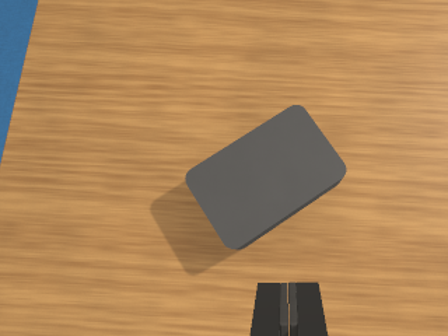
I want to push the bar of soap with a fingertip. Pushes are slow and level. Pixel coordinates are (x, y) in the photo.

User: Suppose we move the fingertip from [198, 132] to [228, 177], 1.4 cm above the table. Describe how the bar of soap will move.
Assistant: It slides, and turns counterclockwise by about 25° (seen from above).
